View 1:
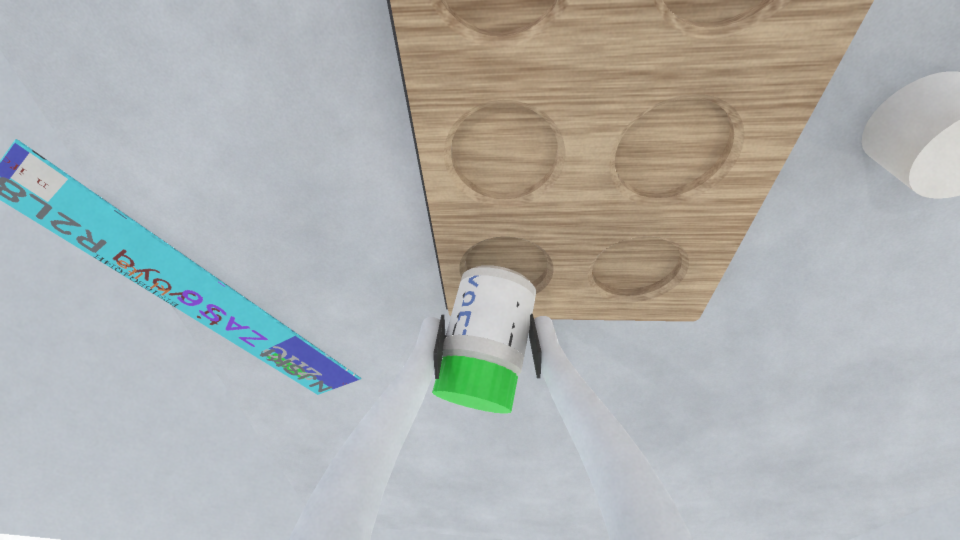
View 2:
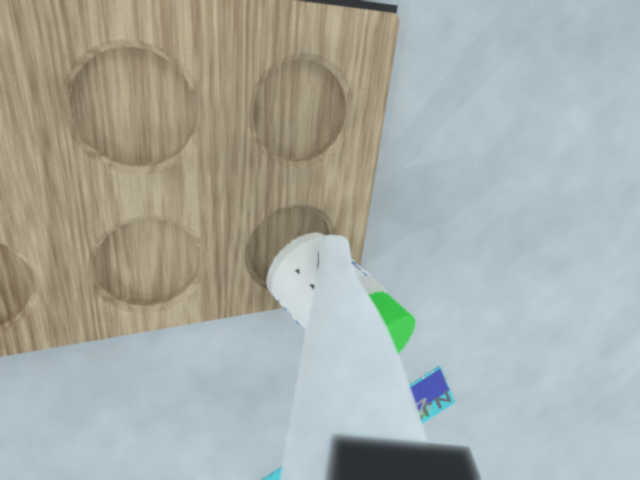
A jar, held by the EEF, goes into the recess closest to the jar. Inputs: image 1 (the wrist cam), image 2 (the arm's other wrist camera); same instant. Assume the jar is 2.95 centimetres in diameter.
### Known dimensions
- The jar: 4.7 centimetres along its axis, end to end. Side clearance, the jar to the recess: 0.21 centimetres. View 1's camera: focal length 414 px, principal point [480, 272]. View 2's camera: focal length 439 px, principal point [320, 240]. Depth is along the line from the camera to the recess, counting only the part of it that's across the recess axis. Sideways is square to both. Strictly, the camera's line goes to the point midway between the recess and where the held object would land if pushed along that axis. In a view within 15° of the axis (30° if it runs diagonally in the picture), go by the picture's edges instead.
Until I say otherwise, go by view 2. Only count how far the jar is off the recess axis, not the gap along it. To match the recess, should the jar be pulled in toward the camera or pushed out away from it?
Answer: Pulled in
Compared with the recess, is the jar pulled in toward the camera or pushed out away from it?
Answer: Pushed out
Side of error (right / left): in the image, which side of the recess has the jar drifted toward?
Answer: Left
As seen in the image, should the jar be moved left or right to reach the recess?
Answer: Right
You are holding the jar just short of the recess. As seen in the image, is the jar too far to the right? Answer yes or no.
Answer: No
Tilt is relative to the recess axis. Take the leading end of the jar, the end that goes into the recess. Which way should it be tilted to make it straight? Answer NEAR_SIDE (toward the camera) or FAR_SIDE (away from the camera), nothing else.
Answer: FAR_SIDE
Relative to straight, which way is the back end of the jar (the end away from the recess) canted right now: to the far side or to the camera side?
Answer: Far side
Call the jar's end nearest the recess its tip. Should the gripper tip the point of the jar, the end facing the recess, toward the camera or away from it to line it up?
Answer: Away from it
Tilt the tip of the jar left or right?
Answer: Right
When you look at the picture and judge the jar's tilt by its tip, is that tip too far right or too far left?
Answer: The tip is too far left.
